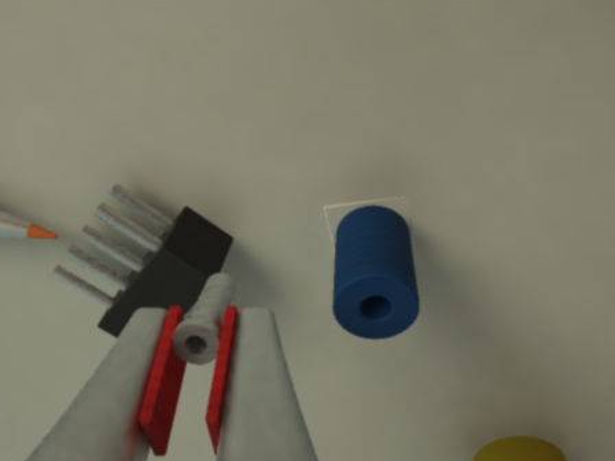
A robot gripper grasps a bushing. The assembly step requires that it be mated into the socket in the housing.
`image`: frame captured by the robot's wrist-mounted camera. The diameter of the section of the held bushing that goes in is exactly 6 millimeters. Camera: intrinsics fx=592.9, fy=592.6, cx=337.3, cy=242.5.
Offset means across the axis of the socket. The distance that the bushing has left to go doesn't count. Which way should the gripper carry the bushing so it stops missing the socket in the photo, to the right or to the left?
It should carry it to the right.

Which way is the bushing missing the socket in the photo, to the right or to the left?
It's missing it to the left.

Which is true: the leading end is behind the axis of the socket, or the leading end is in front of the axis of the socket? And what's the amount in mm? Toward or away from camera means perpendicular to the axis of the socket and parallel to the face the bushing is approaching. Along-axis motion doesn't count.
3.3 mm in front

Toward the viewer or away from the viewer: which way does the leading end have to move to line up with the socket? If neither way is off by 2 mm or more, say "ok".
away

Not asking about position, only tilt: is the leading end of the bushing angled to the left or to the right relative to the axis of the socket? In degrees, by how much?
3 deg right

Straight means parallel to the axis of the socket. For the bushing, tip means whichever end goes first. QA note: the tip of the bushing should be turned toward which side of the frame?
Left

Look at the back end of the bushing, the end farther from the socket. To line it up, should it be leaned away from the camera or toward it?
Away

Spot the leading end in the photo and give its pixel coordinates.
[222, 286]

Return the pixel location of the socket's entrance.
[376, 309]

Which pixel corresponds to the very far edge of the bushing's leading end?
[221, 299]

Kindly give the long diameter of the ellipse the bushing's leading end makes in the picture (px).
31

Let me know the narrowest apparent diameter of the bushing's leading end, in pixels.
26

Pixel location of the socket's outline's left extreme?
[360, 307]

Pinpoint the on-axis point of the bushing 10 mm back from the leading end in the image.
[209, 314]

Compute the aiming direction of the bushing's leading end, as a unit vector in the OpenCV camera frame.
[0.05, -0.43, 0.90]

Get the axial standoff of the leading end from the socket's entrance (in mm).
2.0

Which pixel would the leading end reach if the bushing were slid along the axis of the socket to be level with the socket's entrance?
[223, 280]
